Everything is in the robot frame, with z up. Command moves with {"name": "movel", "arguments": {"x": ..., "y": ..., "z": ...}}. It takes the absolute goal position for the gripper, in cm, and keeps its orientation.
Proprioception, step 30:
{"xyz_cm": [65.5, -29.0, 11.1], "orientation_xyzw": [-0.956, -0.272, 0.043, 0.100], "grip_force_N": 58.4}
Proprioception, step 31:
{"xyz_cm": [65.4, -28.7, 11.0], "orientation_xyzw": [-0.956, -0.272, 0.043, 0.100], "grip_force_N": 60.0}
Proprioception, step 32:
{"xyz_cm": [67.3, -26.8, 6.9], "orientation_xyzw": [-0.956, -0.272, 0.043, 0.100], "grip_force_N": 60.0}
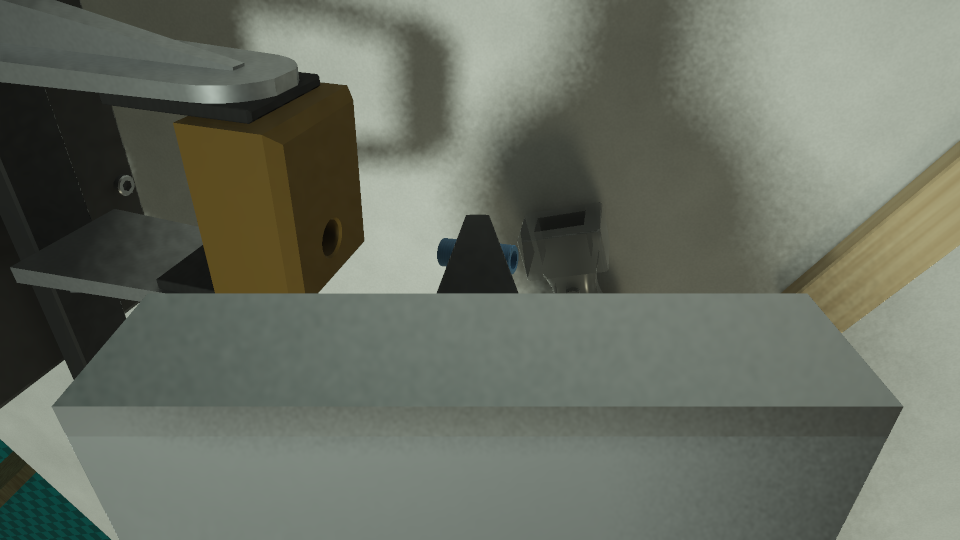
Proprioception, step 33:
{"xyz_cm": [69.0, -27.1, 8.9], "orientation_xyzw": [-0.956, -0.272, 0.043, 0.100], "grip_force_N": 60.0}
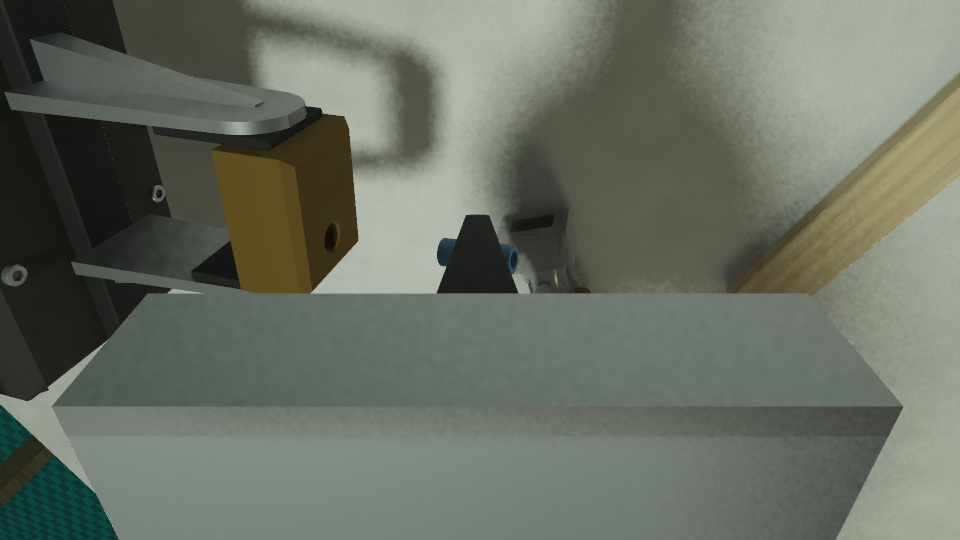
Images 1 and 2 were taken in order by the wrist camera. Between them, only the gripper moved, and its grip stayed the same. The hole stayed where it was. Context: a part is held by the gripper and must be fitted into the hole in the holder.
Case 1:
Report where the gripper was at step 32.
[67.3, -26.8, 6.9]

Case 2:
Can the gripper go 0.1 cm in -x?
{"name": "movel", "arguments": {"x": 68.9, "y": -27.1, "z": 8.9}}
